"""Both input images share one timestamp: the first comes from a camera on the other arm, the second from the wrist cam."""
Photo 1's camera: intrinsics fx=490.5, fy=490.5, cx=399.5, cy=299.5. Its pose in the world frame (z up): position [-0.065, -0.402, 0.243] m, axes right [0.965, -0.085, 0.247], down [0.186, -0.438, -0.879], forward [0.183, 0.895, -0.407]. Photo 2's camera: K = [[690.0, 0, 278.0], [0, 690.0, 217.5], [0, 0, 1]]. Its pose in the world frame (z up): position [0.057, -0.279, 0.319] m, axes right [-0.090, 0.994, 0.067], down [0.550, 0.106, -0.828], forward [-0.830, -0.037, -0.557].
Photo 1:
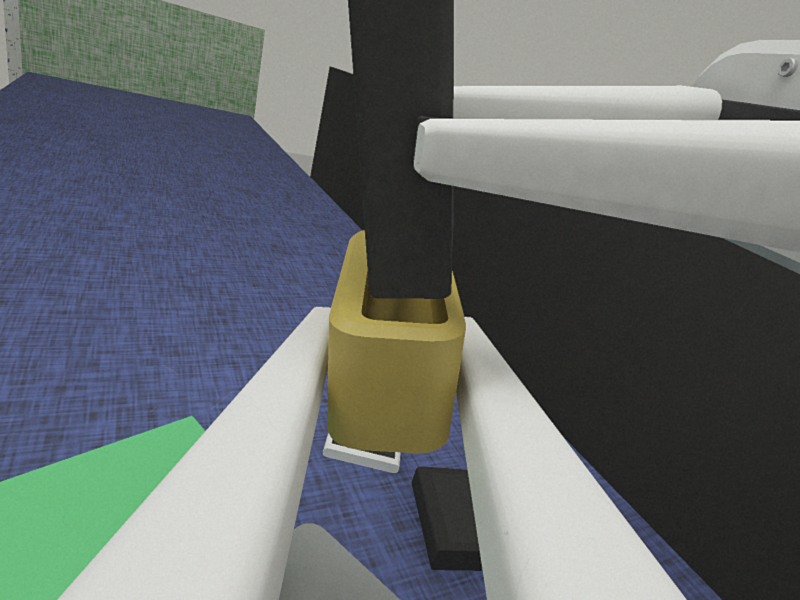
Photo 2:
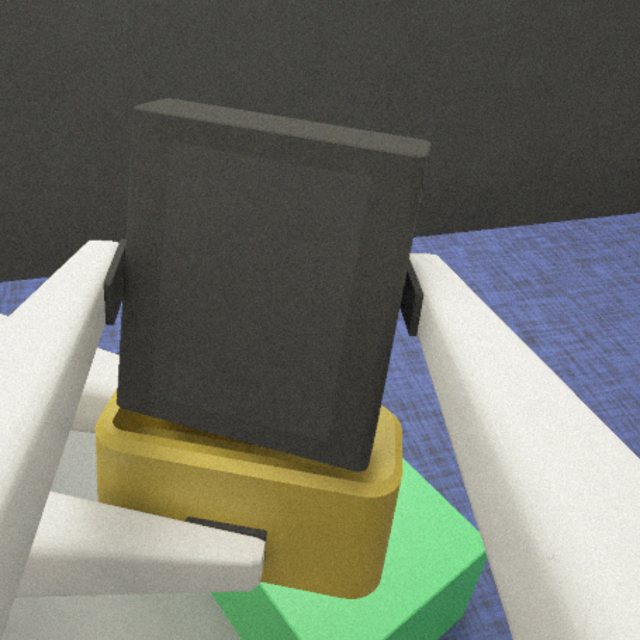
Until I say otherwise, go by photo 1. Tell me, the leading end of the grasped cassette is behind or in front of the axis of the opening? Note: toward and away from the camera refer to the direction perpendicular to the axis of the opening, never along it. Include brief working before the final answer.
Photo 1: leading end at [418, 255], opening at [403, 271]
Photo 2: leading end at [246, 417], opening at [244, 421]
Let g be the gap along the axis, d the offset away from photo 1's camera, and s the offset to the right in photo 1
s ≈ 3.3 mm
In photo 1 it looks 4.3 mm out along the axis: 0.93 g + 0.38 d - 0.01 s = 4.3
In photo 2 it looks 0.4 mm across the axis (right is positive): 0.98 d - 0.21 s = 0.4
Solving: g = 4.2 mm, d = 1.1 mm
Final answer: behind
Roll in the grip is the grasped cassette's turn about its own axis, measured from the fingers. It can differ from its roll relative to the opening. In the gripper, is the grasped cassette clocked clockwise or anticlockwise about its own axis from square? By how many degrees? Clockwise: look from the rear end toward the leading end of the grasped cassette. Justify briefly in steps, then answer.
Across its leading end, its midline runs from [384, 255] to [452, 255]
Square in the fingers, that would run from [384, 258] to [451, 252]
So it's rolled about 17° clockwise
Final answer: 17° clockwise
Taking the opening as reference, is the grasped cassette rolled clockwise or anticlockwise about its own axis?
clockwise
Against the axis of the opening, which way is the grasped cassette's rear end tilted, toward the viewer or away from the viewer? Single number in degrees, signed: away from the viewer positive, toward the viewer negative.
1
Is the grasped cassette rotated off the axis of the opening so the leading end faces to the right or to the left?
right
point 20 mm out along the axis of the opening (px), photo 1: [410, 192]
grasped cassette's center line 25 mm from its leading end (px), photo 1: [415, 152]
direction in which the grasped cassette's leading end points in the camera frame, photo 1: [0.04, 0.91, 0.41]
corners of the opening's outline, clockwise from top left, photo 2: [137, 375], [371, 415], [368, 474], [107, 427]
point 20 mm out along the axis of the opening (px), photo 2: [250, 344]
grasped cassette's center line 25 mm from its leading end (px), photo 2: [260, 308]
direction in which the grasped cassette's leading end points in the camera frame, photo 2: [-0.12, 0.95, 0.30]
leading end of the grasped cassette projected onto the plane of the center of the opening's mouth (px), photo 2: [245, 432]
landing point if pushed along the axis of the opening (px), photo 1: [416, 270]
